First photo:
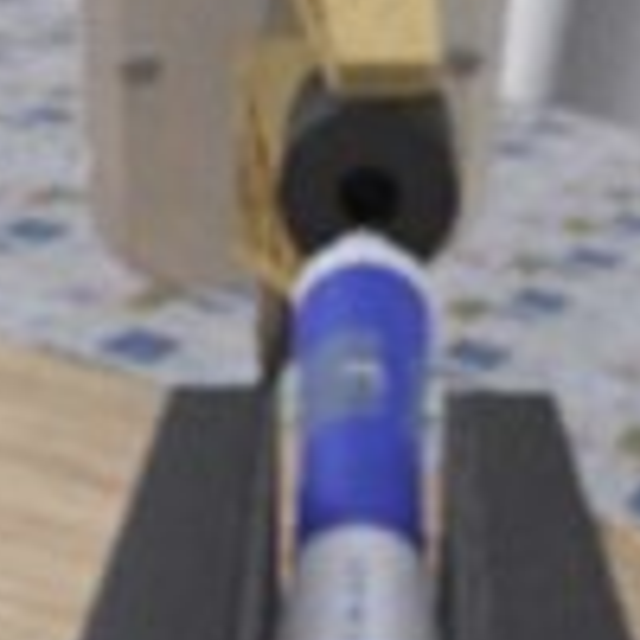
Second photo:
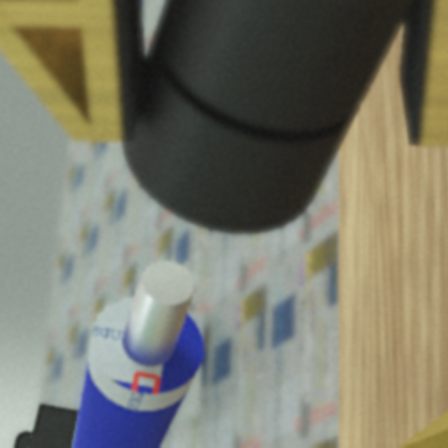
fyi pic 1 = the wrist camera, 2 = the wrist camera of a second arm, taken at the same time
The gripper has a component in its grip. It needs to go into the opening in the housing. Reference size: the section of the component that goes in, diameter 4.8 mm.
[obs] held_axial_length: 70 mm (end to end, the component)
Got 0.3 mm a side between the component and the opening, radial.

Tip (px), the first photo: [364, 262]
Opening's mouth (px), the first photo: [368, 196]
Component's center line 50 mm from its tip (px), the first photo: [358, 597]
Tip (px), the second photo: [168, 282]
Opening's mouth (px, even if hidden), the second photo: [222, 152]
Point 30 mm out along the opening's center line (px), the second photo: [133, 366]
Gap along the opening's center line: 17.2 mm
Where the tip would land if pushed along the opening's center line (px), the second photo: [223, 150]
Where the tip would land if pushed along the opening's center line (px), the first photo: [365, 197]
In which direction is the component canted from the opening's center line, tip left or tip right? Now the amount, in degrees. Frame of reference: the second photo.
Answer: Left, 3 deg
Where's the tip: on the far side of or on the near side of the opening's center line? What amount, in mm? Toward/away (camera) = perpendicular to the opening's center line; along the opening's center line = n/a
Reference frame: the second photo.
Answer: Far side, 0.2 mm
